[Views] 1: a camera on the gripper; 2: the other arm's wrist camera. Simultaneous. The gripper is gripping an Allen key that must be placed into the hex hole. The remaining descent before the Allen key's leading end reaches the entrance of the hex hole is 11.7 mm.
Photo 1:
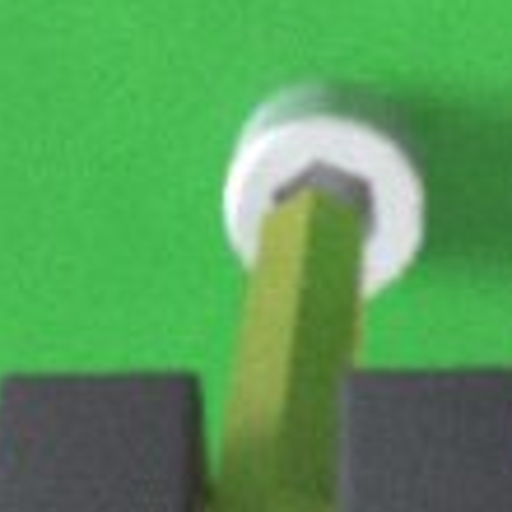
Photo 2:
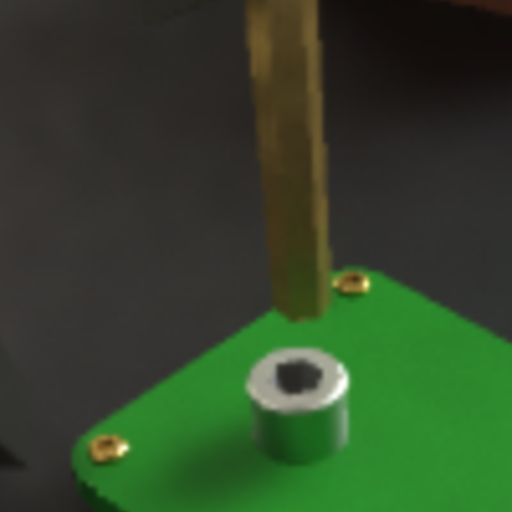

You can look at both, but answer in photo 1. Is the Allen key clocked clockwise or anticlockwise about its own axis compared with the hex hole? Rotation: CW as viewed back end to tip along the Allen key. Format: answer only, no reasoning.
clockwise

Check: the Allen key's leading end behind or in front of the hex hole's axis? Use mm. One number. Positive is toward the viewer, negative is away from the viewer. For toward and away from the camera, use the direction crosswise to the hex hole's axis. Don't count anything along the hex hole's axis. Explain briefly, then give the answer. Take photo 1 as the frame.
Photo 1: tip at (314, 240), hex hole at (325, 213)
Photo 2: tip at (302, 307), hex hole at (296, 377)
Let g be the gap along the axis, d the offset away from photo 1's camera, and s the offset to the right in photo 1
s ≈ -0.5 mm
In photo 1 it looks 1.6 mm out along the axis: 0.3 g + 0.95 d = 1.6
In photo 2 it looks 8.1 mm out along the axis: 0.77 g + 0.56 d - 0.32 s = 8.1
Solving: g = 11.8 mm, d = -2.0 mm
=> +2.0

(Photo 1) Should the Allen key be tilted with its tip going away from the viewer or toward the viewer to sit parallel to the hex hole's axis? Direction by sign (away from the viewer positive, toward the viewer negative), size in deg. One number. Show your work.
Tip at (314, 240)
30 mm back along its center line: (291, 428)
If it were straight, that would be at (297, 421)
The difference has a component of 6.8 px away from the viewer
At about 18.45 px/mm, that's 6.8 / 18.45 = 0.4 mm
Its back end leans asin(0.4 / 30) = 1° that way, so its tip points toward the viewer
=> +1
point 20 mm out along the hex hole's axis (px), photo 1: (316, 317)
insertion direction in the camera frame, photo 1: [0.04, -0.37, 0.93]
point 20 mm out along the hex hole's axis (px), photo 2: (285, 242)
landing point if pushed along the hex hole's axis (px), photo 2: (308, 383)
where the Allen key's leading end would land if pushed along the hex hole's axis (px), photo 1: (320, 183)
